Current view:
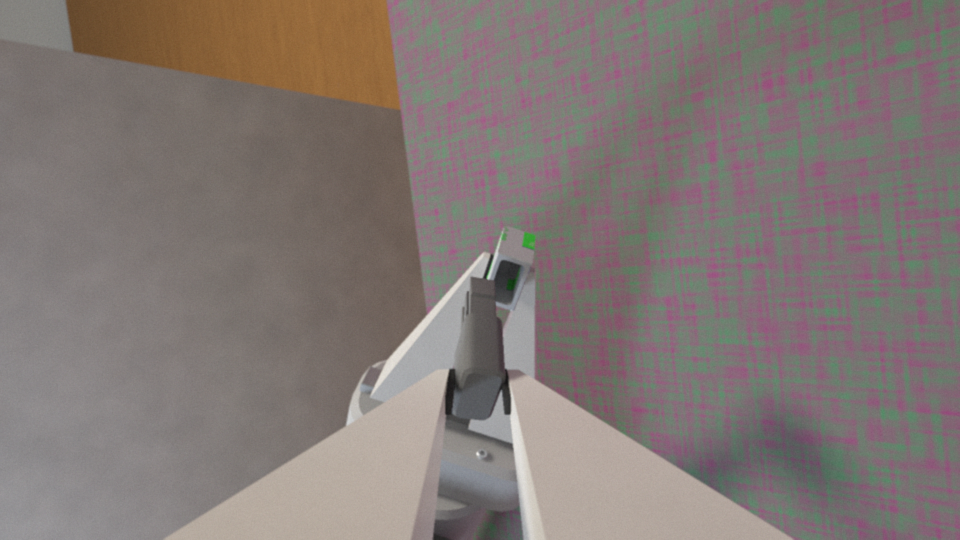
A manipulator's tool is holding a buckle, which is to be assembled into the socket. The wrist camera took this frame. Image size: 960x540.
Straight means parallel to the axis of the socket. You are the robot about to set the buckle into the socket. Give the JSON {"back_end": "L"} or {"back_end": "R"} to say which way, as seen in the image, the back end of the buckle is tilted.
{"back_end": "R"}
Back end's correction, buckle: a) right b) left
b
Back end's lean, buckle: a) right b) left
a
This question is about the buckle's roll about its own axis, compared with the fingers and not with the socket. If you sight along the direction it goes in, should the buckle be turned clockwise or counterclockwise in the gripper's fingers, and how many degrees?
Counterclockwise, 12 degrees
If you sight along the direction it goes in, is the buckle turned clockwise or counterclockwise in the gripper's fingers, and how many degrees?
Clockwise, 12 degrees
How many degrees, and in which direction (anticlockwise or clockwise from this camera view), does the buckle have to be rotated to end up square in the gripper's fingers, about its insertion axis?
12°, anticlockwise
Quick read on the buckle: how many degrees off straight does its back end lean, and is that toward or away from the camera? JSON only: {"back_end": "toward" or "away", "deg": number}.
{"back_end": "away", "deg": 7}
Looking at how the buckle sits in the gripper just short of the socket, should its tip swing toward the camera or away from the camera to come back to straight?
Its tip should swing 7° away from the camera.
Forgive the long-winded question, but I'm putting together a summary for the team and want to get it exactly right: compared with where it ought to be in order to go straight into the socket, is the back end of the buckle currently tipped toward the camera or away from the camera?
Away
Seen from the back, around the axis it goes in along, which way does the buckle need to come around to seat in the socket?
Clockwise
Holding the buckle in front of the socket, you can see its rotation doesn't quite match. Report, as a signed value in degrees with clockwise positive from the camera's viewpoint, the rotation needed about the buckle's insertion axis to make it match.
+3 degrees
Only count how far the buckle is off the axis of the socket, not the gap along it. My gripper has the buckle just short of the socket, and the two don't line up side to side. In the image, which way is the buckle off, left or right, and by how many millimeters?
Left, 8.1 mm
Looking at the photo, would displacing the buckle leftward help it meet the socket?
No
